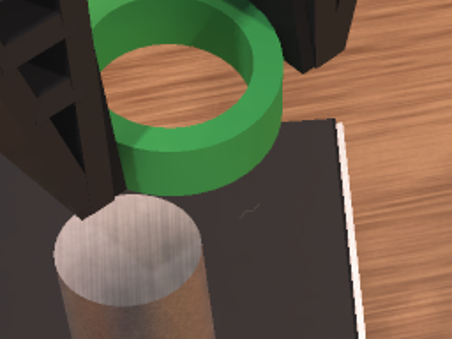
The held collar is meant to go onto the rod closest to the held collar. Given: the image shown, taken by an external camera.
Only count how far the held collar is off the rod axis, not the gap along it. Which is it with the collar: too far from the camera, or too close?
Too far from the camera, 4 mm.
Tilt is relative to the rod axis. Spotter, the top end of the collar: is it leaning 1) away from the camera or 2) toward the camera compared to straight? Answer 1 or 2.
2
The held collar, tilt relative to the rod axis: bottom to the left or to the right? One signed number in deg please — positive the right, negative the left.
-4
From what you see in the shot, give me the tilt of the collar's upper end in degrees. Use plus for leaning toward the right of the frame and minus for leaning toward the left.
4°
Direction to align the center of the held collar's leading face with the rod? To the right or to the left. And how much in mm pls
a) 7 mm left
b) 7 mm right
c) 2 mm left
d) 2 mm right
a
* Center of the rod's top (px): (128, 249)
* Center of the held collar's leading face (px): (170, 108)
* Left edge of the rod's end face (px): (54, 259)
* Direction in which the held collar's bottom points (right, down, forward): [-0.12, 0.48, 0.87]
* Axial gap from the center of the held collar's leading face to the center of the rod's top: 18 mm
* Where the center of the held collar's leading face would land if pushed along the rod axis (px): (186, 214)
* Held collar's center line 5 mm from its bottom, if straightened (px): (165, 75)
